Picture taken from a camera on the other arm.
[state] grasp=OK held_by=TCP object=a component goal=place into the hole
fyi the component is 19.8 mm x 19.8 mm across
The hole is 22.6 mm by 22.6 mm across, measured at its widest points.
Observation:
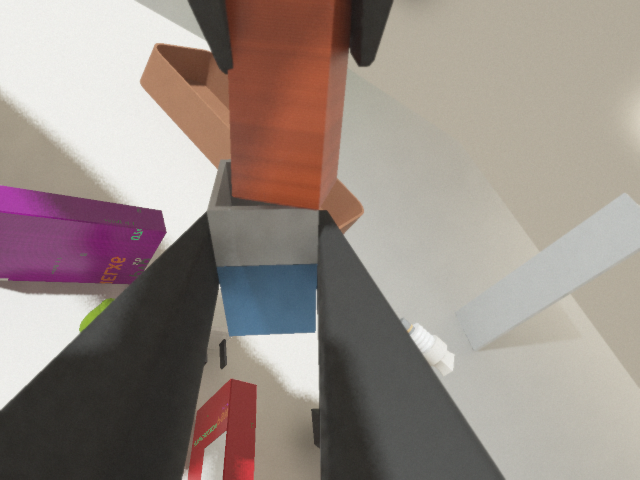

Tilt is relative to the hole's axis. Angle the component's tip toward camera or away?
away
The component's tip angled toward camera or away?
toward
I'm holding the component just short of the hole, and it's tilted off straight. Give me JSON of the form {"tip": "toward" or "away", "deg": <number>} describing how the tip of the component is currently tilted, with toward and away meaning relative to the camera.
{"tip": "toward", "deg": 9}
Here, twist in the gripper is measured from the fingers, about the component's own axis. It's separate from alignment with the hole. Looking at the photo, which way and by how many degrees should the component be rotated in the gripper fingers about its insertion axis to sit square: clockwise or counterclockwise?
counterclockwise, 17°
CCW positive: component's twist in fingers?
-17°
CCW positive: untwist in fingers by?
+17°
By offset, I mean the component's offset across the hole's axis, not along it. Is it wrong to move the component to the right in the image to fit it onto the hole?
Yes
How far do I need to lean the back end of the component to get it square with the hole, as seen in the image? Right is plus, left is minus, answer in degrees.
-4°
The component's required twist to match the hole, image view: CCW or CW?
CCW
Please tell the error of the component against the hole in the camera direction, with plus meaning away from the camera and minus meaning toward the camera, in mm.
-8.6 mm
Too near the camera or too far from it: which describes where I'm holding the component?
Too near the camera.
